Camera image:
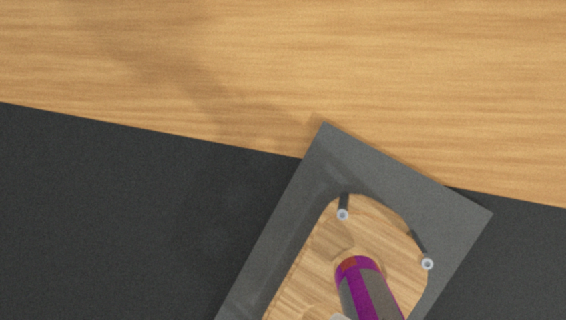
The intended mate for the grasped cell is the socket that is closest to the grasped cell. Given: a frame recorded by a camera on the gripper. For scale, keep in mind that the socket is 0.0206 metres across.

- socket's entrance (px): (357, 274)
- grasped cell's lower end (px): (357, 275)
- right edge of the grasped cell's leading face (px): (380, 274)
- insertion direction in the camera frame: [0.19, -0.07, 0.98]
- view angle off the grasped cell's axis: 33.1°
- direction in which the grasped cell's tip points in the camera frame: [-0.01, -0.20, 0.98]
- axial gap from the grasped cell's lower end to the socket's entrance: 9.6 mm
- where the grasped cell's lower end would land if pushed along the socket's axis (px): (357, 266)

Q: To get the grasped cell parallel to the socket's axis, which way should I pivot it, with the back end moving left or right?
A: left

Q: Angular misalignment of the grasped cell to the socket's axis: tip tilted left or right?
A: left

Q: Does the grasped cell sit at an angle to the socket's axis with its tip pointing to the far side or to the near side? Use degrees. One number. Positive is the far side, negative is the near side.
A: -7.8

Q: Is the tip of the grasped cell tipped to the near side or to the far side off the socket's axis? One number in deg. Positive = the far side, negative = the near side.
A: -7.8

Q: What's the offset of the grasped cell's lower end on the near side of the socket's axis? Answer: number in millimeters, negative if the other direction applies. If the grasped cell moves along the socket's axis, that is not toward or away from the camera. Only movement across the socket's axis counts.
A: 3.8

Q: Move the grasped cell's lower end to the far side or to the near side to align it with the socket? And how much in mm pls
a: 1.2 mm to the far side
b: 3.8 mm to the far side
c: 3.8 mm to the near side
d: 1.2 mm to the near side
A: b
